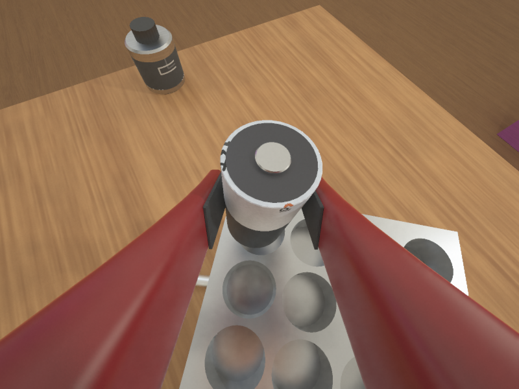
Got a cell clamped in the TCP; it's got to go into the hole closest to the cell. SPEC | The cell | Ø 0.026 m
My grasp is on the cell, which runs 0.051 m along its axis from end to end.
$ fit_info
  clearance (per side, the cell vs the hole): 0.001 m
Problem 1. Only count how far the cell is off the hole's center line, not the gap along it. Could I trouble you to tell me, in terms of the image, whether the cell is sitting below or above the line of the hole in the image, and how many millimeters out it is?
Below, 2.0 mm

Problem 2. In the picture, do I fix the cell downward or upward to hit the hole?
Fix it upward in the picture.

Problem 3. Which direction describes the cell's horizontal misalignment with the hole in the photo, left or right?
Left

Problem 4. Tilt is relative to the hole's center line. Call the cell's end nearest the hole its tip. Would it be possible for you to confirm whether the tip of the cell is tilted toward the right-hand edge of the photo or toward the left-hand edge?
It is tilted toward the left-hand edge.

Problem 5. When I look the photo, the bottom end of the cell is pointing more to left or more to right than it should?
left

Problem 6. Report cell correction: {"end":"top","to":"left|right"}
{"end":"top","to":"left"}
